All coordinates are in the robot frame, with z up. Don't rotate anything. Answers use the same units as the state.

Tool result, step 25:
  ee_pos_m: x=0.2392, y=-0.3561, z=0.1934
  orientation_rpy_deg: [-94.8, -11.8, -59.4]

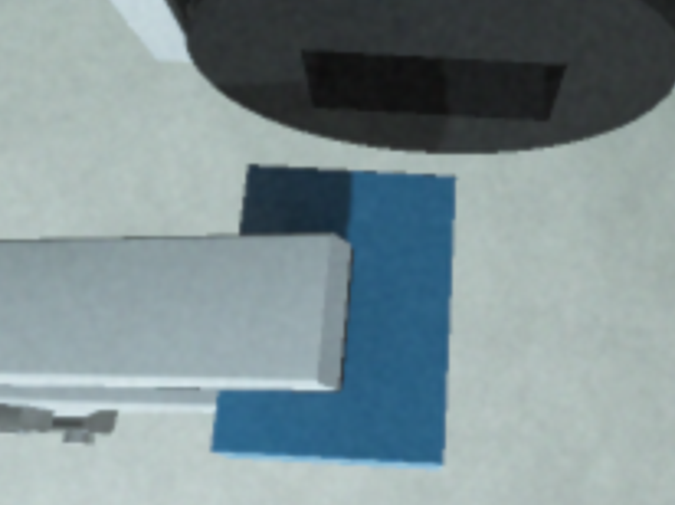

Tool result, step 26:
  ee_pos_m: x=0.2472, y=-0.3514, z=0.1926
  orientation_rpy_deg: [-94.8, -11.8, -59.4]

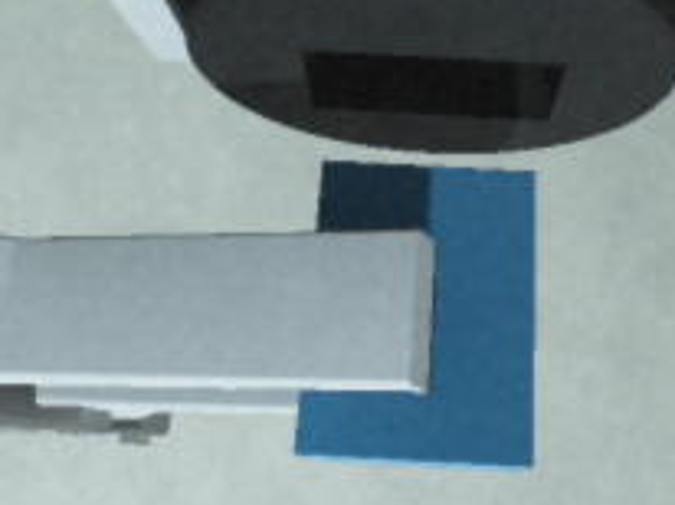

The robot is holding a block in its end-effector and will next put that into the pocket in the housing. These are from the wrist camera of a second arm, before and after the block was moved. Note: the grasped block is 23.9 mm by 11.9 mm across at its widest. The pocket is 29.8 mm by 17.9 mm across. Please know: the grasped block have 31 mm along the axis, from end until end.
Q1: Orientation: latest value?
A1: [-94.8, -11.8, -59.4]

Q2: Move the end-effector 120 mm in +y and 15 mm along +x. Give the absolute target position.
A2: x=0.2622, y=-0.2314, z=0.1926
